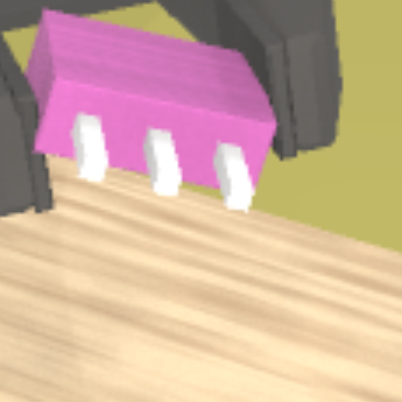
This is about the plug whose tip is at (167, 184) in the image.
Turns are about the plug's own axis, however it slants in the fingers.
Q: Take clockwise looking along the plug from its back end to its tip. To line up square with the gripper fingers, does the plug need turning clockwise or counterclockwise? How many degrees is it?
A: Clockwise, 22°
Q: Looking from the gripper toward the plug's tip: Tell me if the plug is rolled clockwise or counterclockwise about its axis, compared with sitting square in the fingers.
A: Counterclockwise
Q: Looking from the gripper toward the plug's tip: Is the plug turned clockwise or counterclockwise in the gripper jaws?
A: Counterclockwise
